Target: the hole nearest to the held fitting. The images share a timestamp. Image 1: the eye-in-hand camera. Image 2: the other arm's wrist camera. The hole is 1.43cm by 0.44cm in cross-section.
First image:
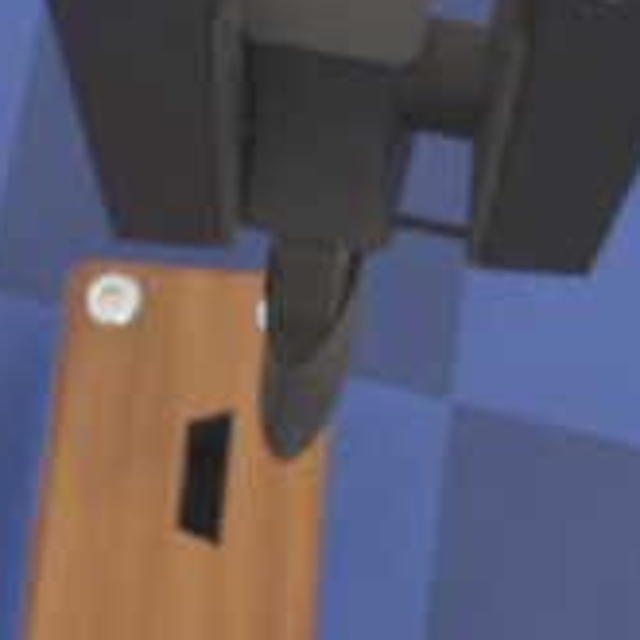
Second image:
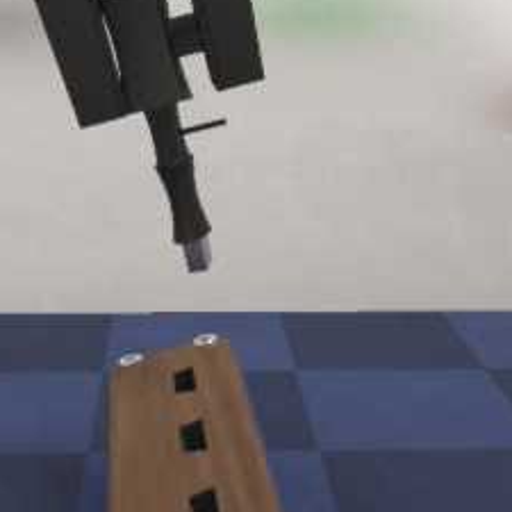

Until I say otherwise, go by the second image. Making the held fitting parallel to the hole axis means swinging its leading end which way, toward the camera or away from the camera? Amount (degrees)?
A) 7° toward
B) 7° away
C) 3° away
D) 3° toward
B
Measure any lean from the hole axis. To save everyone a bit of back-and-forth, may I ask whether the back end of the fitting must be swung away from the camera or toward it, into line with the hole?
Toward
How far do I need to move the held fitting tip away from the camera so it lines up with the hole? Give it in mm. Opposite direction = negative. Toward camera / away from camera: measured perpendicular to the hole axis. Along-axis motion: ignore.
-2.0
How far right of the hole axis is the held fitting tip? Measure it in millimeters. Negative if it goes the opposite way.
9.8
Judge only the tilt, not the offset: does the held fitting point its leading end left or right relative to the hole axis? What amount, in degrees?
1° left
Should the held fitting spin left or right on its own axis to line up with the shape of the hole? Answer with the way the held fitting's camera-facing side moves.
right
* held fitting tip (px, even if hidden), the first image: (307, 375)
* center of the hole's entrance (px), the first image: (204, 475)
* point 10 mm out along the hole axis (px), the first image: (201, 439)
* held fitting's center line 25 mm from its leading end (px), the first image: (321, 219)
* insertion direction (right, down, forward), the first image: [0.04, 0.39, 0.92]
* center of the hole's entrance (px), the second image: (184, 380)
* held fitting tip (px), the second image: (201, 267)
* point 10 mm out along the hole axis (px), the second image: (171, 337)
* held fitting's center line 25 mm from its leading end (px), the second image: (170, 146)
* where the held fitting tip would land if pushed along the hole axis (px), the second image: (227, 365)
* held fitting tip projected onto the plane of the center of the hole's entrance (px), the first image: (303, 463)
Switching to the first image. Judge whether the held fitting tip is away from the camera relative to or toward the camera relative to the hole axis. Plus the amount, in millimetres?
1.2 mm away
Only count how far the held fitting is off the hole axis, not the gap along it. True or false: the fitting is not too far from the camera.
False
